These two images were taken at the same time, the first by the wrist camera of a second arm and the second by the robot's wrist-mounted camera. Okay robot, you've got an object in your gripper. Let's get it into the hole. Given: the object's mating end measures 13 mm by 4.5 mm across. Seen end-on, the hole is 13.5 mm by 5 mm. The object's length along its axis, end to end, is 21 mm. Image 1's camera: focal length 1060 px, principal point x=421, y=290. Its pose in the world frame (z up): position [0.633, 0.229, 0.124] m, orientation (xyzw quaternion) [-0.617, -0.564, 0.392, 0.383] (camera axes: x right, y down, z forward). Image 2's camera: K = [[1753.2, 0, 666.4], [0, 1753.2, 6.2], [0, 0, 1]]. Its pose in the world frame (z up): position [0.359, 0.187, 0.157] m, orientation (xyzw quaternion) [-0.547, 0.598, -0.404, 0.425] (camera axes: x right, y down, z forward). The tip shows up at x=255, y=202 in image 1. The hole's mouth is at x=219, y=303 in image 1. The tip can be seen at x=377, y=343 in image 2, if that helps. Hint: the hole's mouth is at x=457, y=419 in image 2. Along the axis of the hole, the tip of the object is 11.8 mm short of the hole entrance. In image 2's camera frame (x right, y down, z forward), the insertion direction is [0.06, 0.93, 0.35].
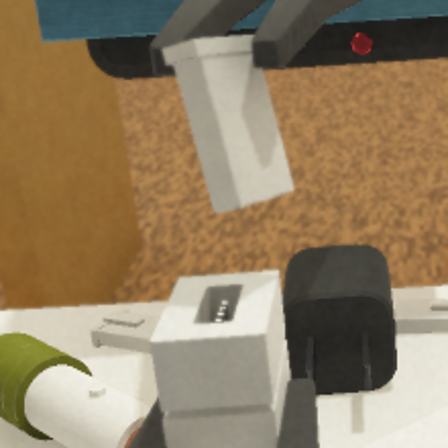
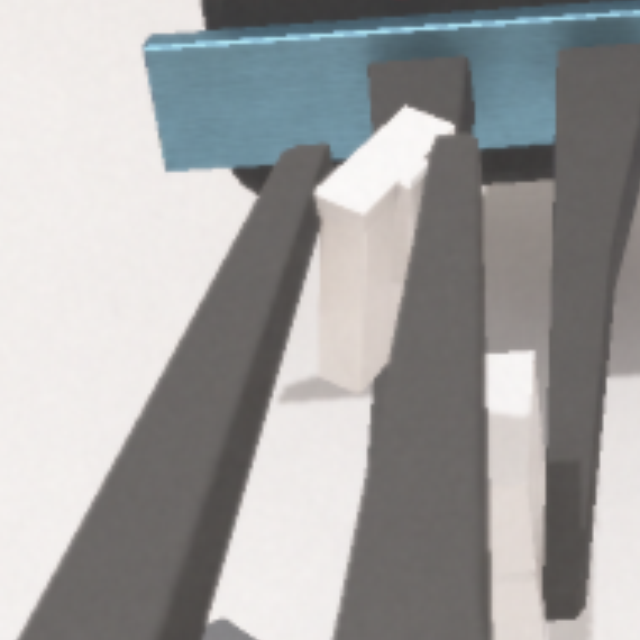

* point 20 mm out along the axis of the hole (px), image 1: x=198, y=152
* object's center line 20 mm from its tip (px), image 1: x=214, y=48
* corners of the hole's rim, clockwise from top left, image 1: x=206, y=286, x=243, y=283, x=232, y=322, x=191, y=325
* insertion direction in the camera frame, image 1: [0.06, 0.93, 0.36]
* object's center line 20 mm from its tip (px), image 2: x=385, y=167
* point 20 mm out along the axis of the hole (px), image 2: x=434, y=232
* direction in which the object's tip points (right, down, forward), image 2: [-0.12, 0.84, 0.53]
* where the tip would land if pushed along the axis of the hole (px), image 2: x=392, y=453
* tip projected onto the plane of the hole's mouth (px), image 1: x=265, y=287
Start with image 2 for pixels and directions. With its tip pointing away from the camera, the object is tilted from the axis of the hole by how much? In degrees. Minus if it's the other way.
13
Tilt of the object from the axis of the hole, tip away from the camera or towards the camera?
away
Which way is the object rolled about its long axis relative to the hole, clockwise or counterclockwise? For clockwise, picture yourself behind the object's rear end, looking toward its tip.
clockwise
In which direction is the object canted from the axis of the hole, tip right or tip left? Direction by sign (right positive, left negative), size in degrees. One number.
-8
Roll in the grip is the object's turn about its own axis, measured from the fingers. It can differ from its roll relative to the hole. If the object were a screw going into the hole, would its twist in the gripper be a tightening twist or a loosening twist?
It would be a tightening twist of 28 degrees.
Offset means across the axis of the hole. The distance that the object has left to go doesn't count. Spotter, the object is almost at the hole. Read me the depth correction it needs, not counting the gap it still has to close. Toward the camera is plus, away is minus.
-3.9 mm
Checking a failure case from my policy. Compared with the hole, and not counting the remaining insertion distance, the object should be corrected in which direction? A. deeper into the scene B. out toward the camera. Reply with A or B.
A
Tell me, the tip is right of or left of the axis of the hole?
left
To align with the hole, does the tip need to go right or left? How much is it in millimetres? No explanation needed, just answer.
right, 6.4 mm
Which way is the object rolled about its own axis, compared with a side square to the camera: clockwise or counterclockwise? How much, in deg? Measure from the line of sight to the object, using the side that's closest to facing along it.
clockwise, 30 deg
